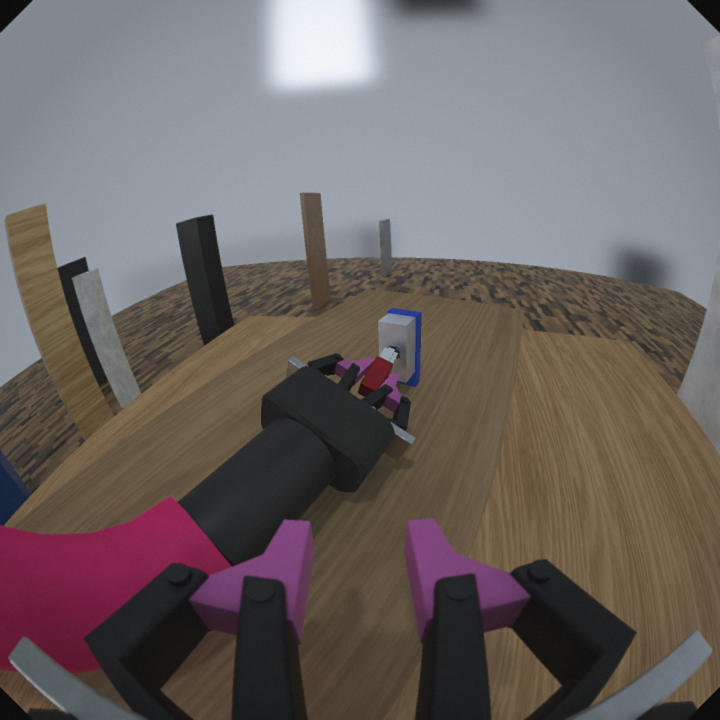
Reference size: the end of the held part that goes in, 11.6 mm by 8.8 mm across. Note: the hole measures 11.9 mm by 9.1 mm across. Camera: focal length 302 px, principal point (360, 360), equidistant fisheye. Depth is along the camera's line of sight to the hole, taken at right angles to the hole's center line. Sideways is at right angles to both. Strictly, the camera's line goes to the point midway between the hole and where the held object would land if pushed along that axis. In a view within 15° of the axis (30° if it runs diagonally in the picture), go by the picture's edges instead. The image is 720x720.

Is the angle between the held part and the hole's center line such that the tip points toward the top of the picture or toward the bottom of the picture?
Up

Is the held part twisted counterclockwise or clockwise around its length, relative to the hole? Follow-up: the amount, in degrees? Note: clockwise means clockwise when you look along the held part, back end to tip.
Clockwise, 22.9 deg

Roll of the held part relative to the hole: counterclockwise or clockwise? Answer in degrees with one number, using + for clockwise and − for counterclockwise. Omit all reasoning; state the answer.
22.9

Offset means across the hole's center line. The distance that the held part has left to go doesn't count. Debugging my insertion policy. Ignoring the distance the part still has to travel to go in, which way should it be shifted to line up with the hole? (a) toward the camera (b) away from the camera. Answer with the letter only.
b

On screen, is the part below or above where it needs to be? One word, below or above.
above

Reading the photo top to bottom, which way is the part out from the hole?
Toward the top
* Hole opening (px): (393, 353)
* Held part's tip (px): (390, 352)
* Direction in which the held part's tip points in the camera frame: [0.43, -0.64, 0.63]
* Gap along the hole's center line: 5 mm
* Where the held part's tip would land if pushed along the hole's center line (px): (392, 350)
